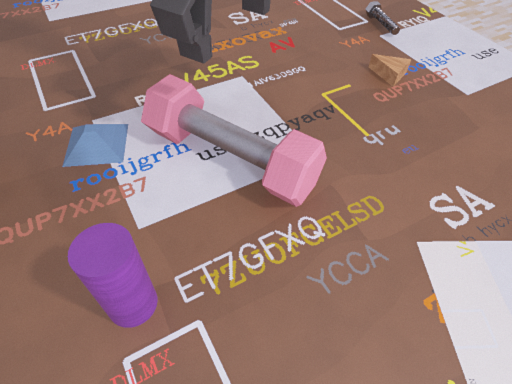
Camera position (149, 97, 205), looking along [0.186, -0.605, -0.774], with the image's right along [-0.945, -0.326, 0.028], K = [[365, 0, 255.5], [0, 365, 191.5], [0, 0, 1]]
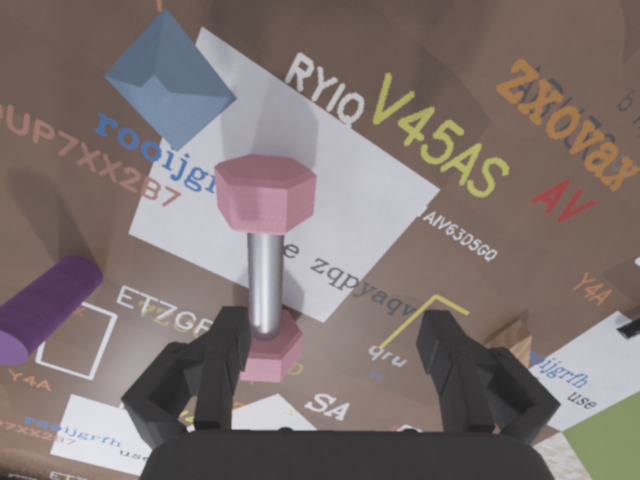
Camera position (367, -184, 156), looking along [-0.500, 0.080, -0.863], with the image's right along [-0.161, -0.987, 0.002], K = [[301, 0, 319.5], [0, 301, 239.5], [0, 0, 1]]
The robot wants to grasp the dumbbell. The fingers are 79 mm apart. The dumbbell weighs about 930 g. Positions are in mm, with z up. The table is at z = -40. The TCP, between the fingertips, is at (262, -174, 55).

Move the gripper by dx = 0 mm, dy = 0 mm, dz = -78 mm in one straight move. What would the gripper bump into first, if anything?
The dumbbell
